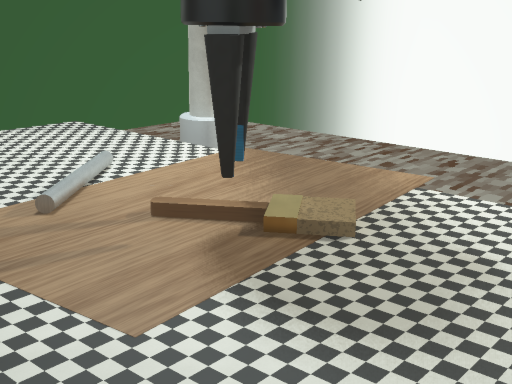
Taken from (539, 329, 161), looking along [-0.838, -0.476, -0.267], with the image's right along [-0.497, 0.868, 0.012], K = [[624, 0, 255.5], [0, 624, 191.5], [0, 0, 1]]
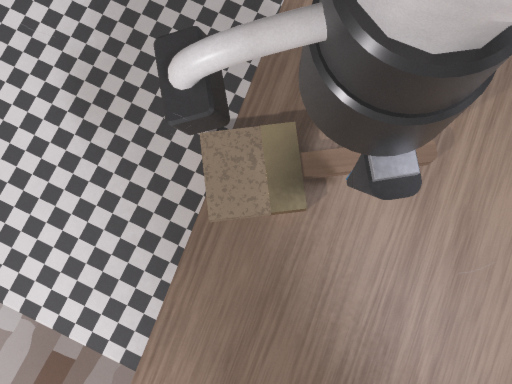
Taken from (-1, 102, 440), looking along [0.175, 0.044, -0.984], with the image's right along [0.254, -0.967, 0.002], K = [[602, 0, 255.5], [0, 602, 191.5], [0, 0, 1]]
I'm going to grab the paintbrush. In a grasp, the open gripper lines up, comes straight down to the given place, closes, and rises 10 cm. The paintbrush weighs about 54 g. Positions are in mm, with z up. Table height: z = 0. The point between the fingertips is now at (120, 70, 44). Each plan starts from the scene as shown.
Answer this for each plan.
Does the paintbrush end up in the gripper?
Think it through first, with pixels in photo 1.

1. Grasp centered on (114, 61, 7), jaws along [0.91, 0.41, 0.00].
Open fingertips: (223, 217) and (232, 199)
Their height above the table: 7 mm
Way in: clear.
The fingers overlap it by 5 mm from their tips.
Width at the pads: 17 mm
Once gripped, the pads press on it head-on.
Weight: about 54 g
Center of mass: (277, 212), 42 mm horizontally from the middle of where it's gripped
The pads can hold that.
Answer: Yes.

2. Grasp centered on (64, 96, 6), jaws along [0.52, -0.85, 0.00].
Open fingertips: (261, 201) and (322, 201)
Their height above the table: 6 mm
Way in: clear.
The fingers overlap it by 7 mm from their tips.
They only catch its edge, so the first finger pushes it aside.
Answer: No.

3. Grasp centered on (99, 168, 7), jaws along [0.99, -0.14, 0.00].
Open fingertips: (336, 233) and (370, 216)
Their height above the table: 7 mm
Way in: clear.
The fingers overlap it by 5 mm from their tips.
They meet a corner or a slope.
That's too steep for friction to hold.
Answer: No.

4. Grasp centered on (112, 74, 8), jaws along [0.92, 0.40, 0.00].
Open fingertips: (238, 219) and (246, 200)
Their height above the table: 8 mm
Way in: clear.
The fingers overlap it by 4 mm from their tips.
Width at the pads: 17 mm
Once gripped, the pads press on it head-on.
Weight: about 54 g
Center of mass: (277, 212), 29 mm horizontally from the middle of where it's gripped
The pads can hold that.
Answer: Yes.

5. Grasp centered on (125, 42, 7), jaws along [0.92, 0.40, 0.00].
Open fingertips: (195, 218) and (208, 199)
Their height above the table: 7 mm
Way in: clear.
The fingers overlap it by 5 mm from their tips.
Width at the pads: 17 mm
Once gripped, the pads press on it head-on.
Weight: about 54 g
Center of mass: (277, 212), 64 mm horizontally from the middle of where it's gripped
The pads can hold that.
Answer: Yes.

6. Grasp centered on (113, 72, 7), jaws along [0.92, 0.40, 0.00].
Open fingertips: (234, 219) and (243, 200)
Their height above the table: 7 mm
Way in: clear.
The fingers overlap it by 5 mm from their tips.
Width at the pads: 17 mm
Once gripped, the pads press on it head-on.
Weight: about 54 g
Center of mass: (277, 212), 32 mm horizontally from the middle of where it's gripped
The pads can hold that.
Answer: Yes.

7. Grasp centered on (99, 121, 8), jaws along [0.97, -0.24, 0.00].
Open fingertips: (277, 221) and (320, 207)
Their height above the table: 8 mm
Way in: a finger hits the paintbrush at (281, 217).
Answer: No.

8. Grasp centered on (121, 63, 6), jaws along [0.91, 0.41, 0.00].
Open fingertips: (220, 221) and (230, 202)
Their height above the table: 6 mm
Way in: clear.
The fingers overlap it by 6 mm from their tips.
Width at the pads: 18 mm
Once gripped, the pads press on it head-on.
Weight: about 54 g
Center of mass: (277, 212), 43 mm horizontally from the middle of where it's gripped
The pads can hold that.
Answer: Yes.
